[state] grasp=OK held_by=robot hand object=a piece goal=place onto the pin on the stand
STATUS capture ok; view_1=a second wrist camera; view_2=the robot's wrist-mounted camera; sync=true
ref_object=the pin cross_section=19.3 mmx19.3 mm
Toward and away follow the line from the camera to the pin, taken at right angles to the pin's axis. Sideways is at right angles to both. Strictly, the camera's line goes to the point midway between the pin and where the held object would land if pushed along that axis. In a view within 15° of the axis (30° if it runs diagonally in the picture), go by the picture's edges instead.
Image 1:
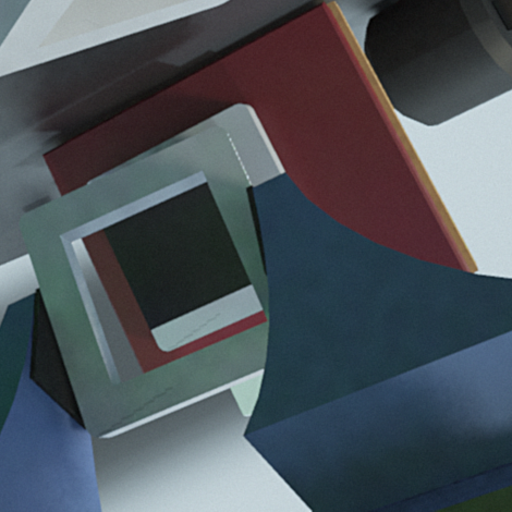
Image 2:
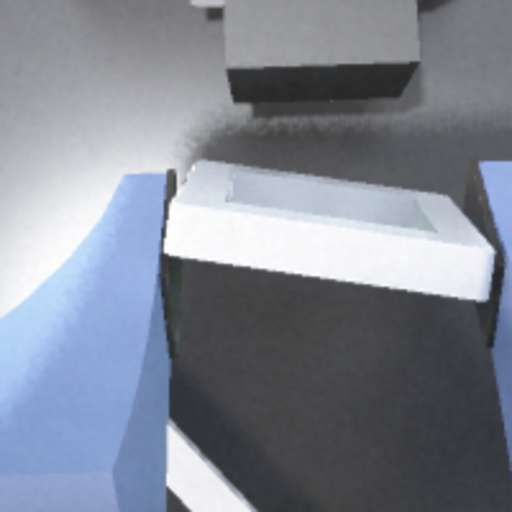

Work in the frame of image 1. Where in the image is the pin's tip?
(179, 239)

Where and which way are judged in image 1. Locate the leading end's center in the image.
(167, 282)

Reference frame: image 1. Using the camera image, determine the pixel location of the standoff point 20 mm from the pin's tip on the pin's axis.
(134, 259)

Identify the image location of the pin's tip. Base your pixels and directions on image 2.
(319, 84)

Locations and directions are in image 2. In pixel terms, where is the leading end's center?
(327, 198)

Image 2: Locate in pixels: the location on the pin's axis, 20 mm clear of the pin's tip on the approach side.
(328, 275)

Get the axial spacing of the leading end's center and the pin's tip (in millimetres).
13

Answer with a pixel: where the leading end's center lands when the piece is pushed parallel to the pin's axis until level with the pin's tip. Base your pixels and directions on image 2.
(321, 76)

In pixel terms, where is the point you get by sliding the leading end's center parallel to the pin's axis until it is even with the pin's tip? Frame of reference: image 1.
(192, 267)

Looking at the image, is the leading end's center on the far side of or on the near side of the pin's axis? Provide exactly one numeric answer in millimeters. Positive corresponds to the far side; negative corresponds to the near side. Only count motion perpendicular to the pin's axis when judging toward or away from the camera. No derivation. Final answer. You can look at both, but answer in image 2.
-4

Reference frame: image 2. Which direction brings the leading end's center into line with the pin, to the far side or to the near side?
far side

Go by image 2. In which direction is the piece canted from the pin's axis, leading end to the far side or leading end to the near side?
near side

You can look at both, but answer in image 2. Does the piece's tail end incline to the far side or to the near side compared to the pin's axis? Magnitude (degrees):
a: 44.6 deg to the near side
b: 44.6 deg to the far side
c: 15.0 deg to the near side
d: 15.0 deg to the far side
d

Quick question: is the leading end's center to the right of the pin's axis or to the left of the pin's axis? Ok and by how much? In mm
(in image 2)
0 mm

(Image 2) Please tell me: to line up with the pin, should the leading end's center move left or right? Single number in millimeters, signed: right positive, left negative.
0

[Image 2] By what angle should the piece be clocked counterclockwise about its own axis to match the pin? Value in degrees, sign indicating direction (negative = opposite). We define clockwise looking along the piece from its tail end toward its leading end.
+0.3

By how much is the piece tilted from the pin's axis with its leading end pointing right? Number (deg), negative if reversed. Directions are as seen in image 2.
+10.8

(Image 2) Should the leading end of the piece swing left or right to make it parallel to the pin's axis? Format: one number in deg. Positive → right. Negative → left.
-10.8
